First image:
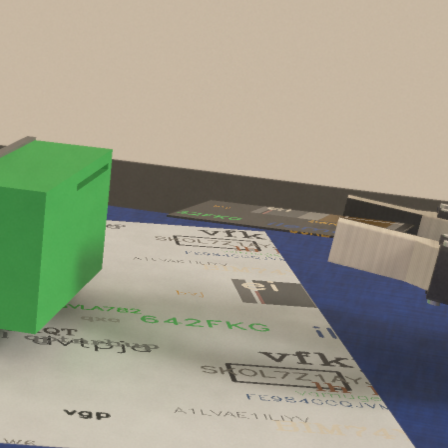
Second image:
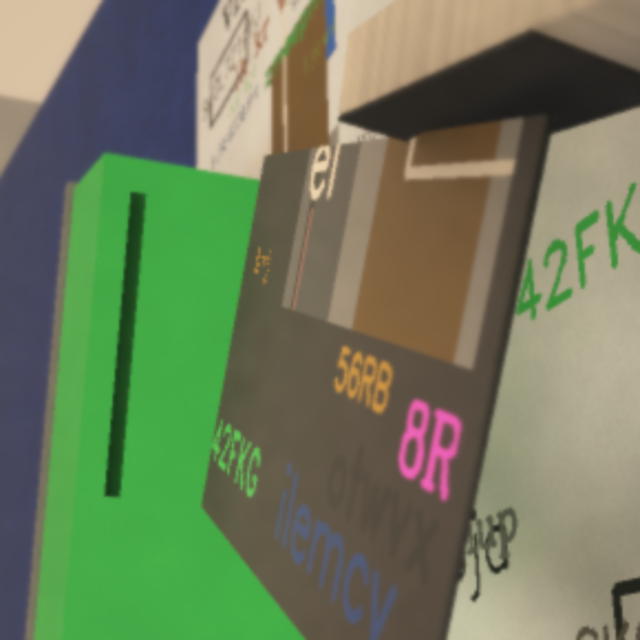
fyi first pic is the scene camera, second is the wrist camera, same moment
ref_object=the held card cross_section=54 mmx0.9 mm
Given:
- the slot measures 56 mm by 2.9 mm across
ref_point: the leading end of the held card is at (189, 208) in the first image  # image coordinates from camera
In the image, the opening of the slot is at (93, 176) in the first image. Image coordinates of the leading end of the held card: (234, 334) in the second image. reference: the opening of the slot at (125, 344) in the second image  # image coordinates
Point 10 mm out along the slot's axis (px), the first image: (116, 179)
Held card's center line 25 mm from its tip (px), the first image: (247, 215)
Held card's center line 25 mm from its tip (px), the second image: (278, 355)
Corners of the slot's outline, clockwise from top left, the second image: (130, 191), (146, 193), (120, 497), (104, 496)
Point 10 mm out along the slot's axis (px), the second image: (136, 341)
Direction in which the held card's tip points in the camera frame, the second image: [-0.35, -0.16, 0.92]
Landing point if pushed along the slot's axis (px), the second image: (170, 347)
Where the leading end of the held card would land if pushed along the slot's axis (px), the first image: (91, 195)

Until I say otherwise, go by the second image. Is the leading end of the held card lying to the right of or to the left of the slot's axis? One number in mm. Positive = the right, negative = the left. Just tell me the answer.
8

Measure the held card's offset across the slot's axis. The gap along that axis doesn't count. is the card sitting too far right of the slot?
yes

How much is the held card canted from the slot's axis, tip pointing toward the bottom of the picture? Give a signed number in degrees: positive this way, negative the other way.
-9.8

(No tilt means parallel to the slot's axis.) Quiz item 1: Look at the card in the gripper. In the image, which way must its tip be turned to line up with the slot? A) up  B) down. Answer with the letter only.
B

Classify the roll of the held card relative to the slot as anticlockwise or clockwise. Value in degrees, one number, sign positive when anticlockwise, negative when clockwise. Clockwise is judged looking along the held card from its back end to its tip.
-3.0

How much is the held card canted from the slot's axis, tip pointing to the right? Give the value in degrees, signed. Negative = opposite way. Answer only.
3.2

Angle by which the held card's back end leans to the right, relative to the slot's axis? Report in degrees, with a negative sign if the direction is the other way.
-3.2
